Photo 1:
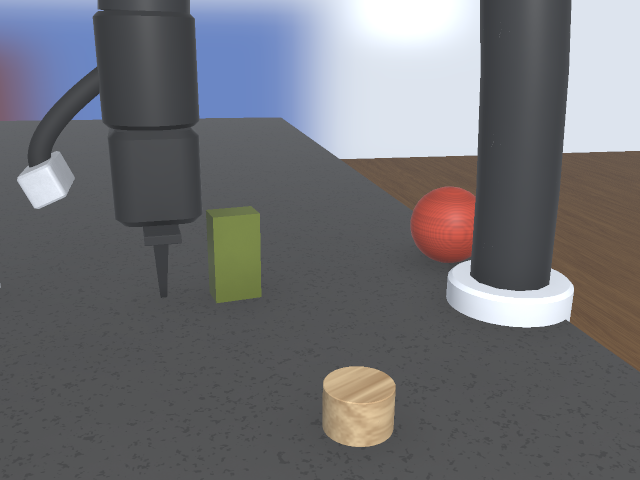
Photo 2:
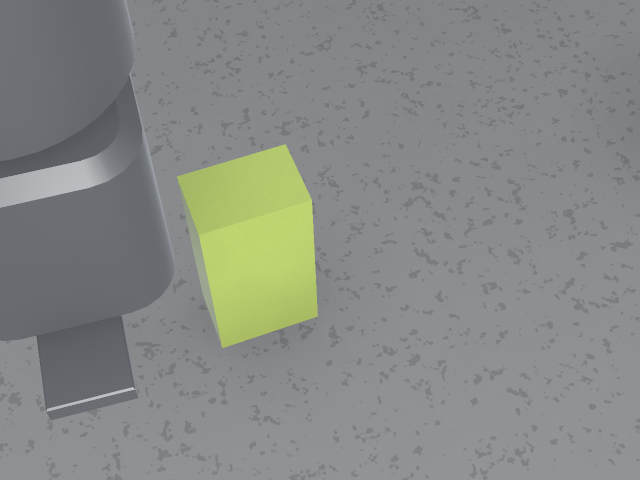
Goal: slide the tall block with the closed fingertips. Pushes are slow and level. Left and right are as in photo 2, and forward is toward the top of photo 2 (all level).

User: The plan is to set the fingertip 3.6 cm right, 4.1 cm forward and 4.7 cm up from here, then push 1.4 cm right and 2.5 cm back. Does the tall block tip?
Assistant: Yes.
